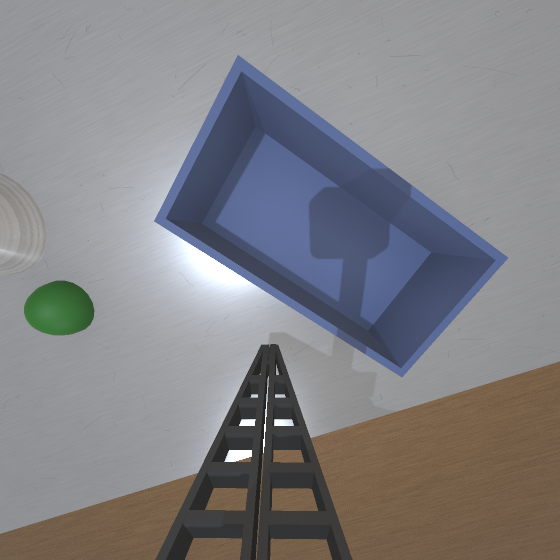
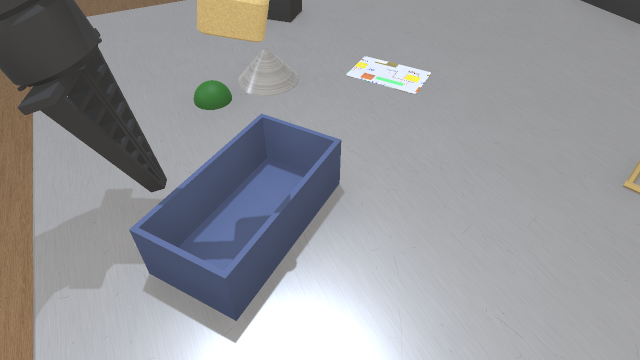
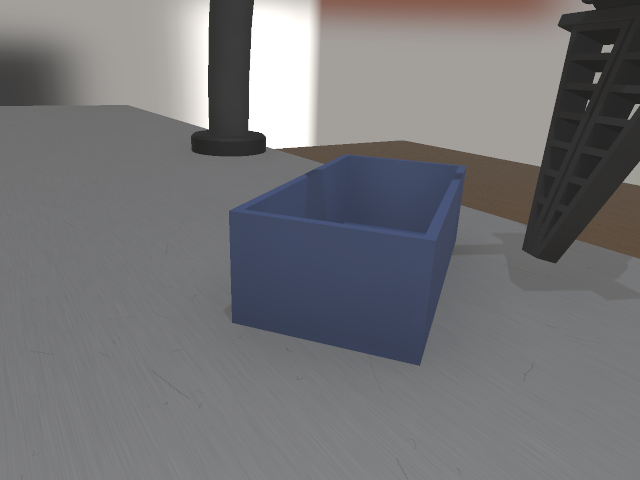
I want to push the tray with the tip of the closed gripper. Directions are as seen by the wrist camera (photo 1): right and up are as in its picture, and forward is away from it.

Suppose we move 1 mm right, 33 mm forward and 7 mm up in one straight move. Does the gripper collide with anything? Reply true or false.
true

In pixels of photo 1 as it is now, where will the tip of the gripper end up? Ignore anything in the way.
(272, 328)

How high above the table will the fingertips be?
-17 mm

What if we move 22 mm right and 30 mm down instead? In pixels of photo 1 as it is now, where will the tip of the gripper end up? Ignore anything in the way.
(303, 394)
